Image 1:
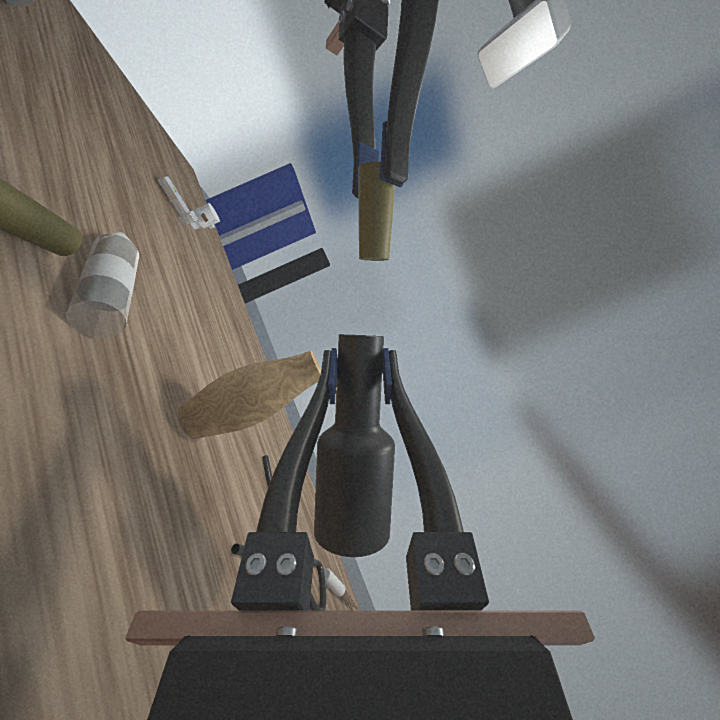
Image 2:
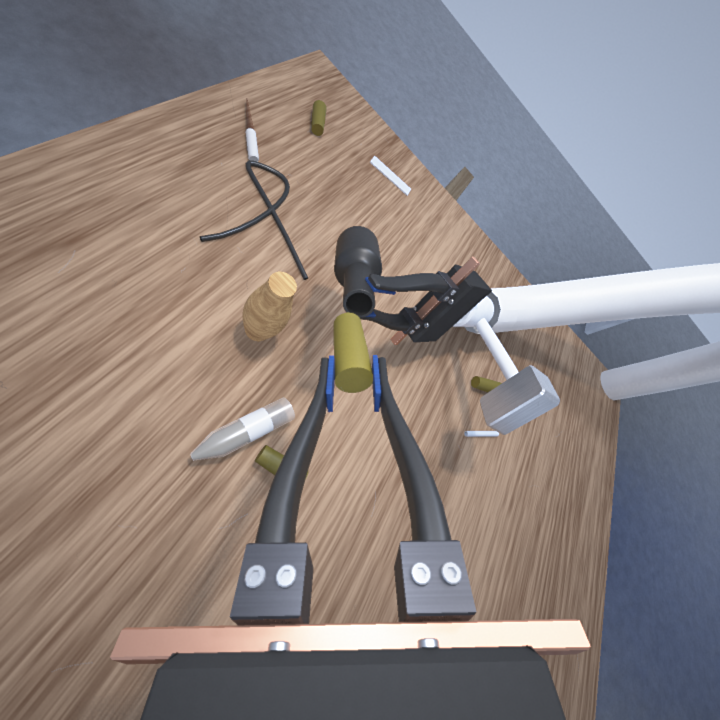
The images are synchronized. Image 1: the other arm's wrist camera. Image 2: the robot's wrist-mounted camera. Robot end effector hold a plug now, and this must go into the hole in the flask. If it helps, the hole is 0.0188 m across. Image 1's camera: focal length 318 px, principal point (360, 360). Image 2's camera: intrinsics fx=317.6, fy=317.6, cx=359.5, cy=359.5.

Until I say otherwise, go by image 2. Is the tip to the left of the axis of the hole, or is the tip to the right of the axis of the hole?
left
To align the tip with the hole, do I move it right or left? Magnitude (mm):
right, 8 mm
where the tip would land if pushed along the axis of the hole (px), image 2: (348, 290)
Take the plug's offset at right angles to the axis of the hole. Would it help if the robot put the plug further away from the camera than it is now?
Yes
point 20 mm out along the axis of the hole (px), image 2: (359, 320)
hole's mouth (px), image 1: (361, 335)
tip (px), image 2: (347, 323)
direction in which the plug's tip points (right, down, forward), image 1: [-0.03, 0.98, 0.20]
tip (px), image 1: (374, 259)
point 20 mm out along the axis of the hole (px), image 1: (363, 295)
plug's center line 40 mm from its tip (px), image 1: (376, 178)
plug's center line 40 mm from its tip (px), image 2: (353, 374)
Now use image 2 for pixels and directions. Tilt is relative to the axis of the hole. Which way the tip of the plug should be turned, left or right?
It should be turned to the right.
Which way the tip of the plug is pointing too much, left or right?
It points too much to the left.
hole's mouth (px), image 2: (359, 304)
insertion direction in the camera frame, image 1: [-0.05, 1.00, 0.08]
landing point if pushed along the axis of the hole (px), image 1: (370, 335)
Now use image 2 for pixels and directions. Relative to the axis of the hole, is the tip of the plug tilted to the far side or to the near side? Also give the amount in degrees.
near side, 5°
